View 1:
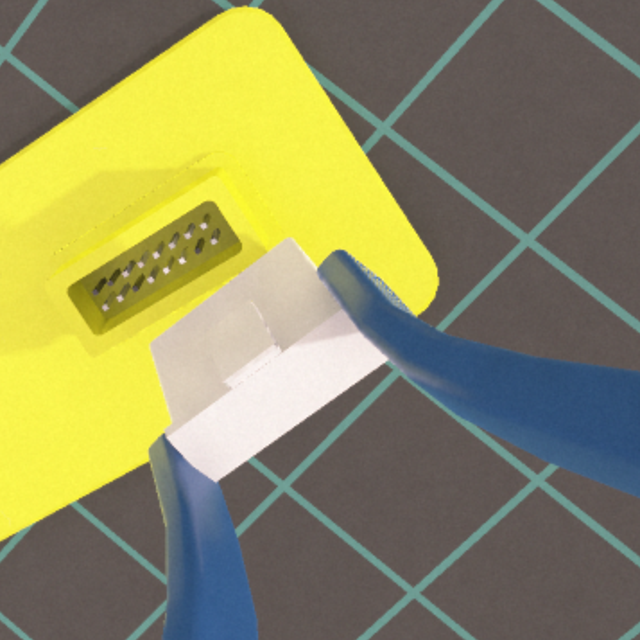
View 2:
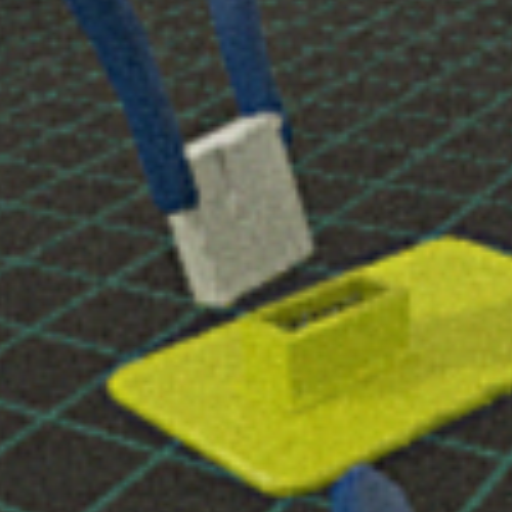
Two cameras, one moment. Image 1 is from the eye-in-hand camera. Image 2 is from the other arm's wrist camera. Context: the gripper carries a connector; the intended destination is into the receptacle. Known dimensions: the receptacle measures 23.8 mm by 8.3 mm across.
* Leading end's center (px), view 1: [234, 310]
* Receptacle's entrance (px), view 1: [152, 269]
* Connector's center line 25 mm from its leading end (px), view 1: [278, 396]
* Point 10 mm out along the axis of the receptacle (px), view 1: [144, 285]
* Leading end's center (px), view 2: [256, 277]
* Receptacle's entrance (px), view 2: [325, 303]
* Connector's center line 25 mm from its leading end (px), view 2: [214, 140]
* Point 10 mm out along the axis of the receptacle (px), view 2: [323, 249]
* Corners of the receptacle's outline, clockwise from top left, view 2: [256, 318], [359, 275], [392, 289], [288, 334]
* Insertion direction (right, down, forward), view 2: [0.07, 0.94, 0.34]
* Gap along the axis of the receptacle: 4.1 mm
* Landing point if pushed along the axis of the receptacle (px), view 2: [258, 299]
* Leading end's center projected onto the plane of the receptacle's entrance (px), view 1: [235, 303]
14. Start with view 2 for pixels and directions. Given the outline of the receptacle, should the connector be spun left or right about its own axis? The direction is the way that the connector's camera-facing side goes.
Left
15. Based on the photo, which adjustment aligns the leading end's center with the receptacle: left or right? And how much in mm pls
Right, 11.5 mm
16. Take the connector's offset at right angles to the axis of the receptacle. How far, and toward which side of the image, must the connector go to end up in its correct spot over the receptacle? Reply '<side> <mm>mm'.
right 11.5mm
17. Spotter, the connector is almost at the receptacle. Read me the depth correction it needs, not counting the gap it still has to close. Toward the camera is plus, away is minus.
+3.0 mm
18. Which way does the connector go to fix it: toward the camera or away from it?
Toward the camera, 3.0 mm.
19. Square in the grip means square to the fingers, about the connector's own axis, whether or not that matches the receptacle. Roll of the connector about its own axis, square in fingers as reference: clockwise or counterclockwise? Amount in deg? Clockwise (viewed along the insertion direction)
Clockwise, 11.0°
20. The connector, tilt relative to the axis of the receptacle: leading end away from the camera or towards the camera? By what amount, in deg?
Towards, 7.0°
